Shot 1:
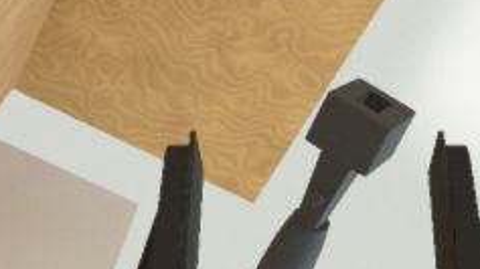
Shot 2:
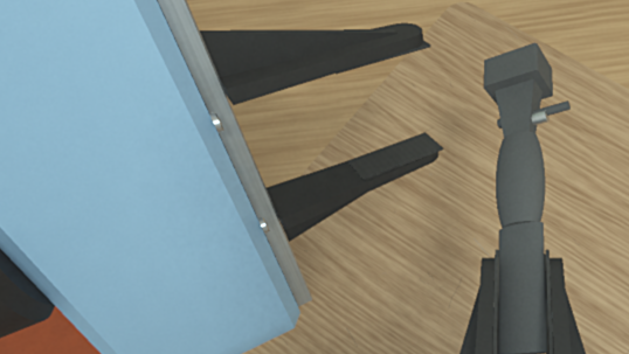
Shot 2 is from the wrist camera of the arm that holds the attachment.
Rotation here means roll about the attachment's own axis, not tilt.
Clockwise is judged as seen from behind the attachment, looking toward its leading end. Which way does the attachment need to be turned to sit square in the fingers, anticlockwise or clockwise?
clockwise
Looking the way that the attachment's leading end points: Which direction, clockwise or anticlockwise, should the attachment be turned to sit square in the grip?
clockwise
